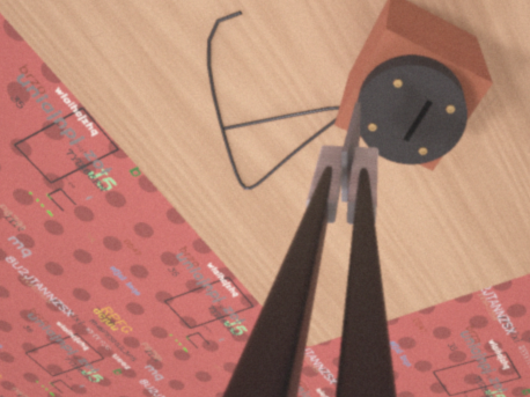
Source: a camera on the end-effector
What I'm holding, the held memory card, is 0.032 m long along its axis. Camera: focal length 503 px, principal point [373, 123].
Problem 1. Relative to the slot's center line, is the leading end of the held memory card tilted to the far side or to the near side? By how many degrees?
Near side, 7 degrees
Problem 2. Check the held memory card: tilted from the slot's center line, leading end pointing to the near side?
Yes
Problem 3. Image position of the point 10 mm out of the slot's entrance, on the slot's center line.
[417, 131]
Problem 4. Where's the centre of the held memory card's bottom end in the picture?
[357, 126]
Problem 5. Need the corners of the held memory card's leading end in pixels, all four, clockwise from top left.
[355, 101], [360, 102], [359, 149], [354, 149]
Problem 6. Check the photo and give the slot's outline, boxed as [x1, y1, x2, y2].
[402, 99, 433, 142]
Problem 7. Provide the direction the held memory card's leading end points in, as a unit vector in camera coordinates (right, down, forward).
[0.12, -0.57, 0.81]
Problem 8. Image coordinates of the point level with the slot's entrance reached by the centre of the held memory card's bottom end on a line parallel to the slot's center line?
[365, 88]
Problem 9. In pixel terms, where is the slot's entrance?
[417, 121]
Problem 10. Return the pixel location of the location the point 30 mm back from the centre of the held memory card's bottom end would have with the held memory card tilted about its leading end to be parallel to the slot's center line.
[349, 166]
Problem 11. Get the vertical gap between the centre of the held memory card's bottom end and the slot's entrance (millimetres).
37.9 mm
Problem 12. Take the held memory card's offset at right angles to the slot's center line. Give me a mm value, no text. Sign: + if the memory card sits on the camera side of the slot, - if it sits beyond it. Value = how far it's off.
15.3
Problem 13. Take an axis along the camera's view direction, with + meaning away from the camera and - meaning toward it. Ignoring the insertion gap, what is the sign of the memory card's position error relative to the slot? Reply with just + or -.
-
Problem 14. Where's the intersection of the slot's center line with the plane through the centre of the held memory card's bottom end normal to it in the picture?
[418, 163]
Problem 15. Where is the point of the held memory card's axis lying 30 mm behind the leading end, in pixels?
[345, 174]
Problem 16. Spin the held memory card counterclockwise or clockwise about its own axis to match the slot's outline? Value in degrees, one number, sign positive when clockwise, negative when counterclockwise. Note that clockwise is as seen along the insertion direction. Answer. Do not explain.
24
